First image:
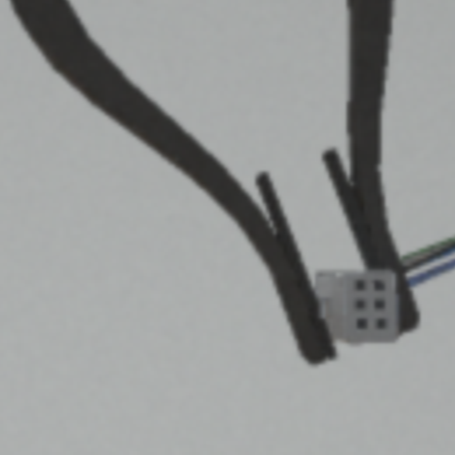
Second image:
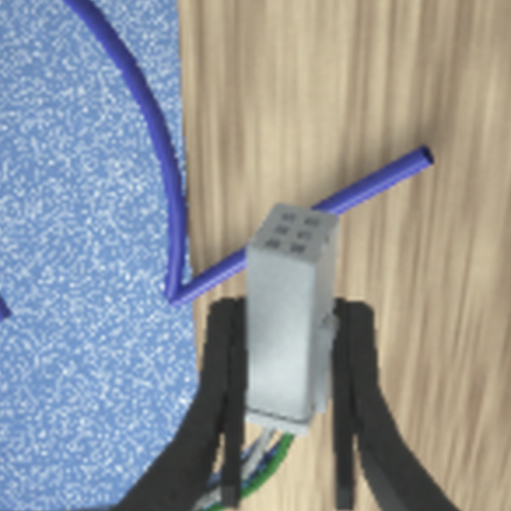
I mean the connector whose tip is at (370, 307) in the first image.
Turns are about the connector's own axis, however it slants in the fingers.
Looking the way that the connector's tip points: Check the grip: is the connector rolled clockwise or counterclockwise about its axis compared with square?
Counterclockwise
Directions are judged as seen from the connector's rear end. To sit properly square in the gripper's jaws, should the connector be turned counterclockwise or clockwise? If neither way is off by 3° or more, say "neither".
Clockwise
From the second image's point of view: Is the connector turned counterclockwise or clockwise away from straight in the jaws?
Clockwise
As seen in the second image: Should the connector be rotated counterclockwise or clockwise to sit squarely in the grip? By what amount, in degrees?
Counterclockwise, 17°
